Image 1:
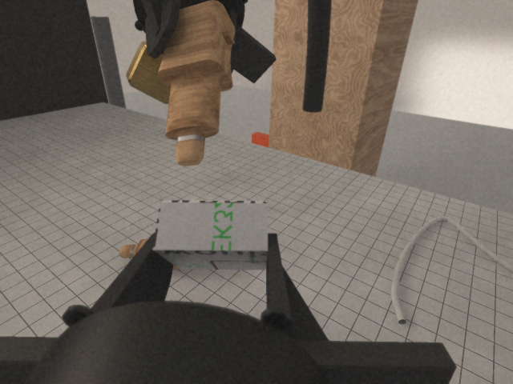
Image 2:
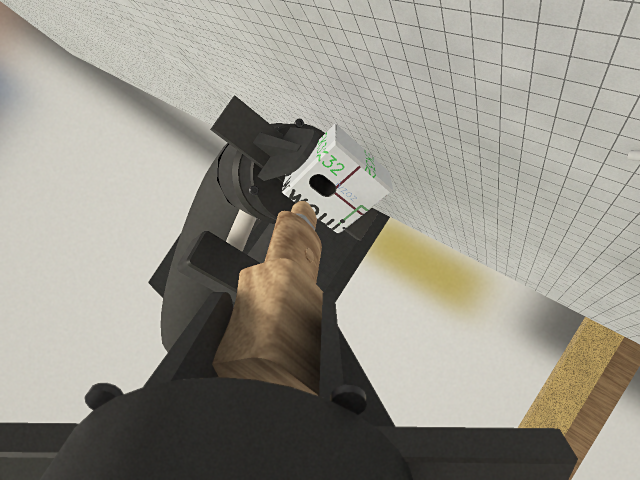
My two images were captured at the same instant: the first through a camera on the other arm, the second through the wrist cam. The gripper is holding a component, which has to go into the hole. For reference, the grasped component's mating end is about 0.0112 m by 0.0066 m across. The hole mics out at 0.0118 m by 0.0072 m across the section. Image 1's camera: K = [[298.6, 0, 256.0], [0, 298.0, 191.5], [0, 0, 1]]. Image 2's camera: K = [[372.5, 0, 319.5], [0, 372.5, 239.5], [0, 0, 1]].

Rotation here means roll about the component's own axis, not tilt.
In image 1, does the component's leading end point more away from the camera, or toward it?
Toward
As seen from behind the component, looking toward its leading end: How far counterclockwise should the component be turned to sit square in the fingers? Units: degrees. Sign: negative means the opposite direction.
-29.4
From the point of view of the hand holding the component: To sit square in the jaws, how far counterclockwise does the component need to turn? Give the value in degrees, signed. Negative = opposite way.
-29.4
